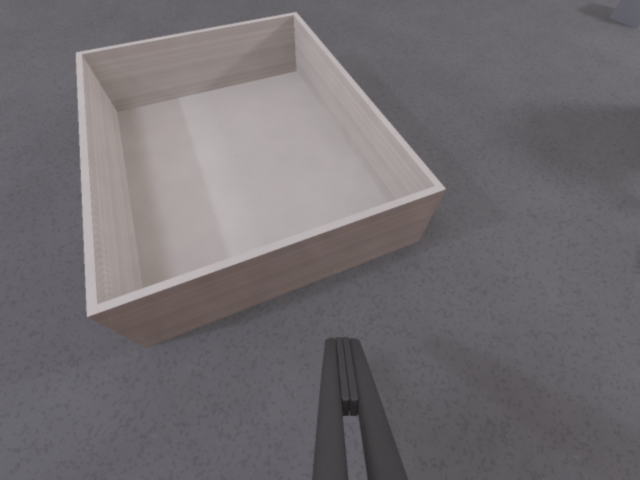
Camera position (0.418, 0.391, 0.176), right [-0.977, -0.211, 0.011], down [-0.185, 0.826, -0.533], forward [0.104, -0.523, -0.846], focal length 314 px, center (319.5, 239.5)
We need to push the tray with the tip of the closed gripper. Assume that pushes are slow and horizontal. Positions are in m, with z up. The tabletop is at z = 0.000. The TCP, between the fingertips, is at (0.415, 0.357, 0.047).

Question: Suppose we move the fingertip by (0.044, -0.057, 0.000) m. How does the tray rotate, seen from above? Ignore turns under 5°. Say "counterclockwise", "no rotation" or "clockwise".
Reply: no rotation

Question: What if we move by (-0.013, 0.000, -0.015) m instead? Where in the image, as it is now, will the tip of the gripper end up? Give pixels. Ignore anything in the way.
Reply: (369, 359)

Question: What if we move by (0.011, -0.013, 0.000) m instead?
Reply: (322, 308)

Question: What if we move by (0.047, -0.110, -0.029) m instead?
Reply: (299, 177)

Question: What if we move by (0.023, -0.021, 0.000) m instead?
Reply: (298, 286)

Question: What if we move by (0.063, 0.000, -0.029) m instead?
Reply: (215, 331)

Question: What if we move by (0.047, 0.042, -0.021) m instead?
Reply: (206, 435)

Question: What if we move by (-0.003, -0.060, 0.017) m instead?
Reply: (374, 205)

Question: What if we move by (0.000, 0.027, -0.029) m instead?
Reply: (326, 421)
